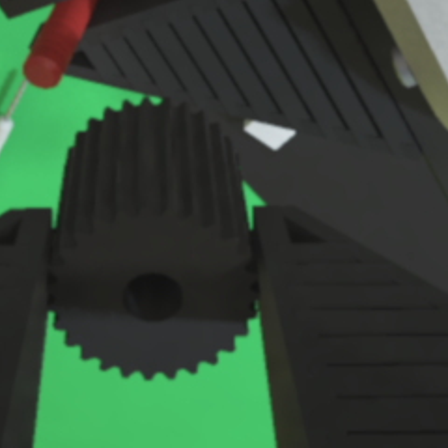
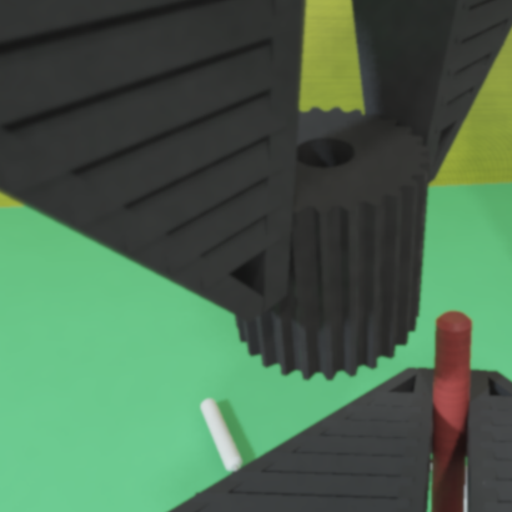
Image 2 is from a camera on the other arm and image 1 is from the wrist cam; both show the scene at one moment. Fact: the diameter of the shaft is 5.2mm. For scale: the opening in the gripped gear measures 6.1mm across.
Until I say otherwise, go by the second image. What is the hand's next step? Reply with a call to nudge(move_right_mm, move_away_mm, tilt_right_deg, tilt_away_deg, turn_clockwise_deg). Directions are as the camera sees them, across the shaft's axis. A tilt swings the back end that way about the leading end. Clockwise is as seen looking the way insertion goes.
nudge(15.8, 7.5, -2, 16, 0)
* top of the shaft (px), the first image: (39, 76)
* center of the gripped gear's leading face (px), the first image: (151, 173)
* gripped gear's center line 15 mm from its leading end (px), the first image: (152, 254)
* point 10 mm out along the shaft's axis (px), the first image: (13, 129)
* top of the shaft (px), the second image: (454, 316)
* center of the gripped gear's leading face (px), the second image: (330, 309)
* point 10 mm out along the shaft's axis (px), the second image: (456, 249)
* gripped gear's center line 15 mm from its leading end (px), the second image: (326, 206)
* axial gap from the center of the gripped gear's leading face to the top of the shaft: 5.5 mm
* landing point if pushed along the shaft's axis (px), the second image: (331, 349)
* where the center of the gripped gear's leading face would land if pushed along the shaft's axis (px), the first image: (160, 143)
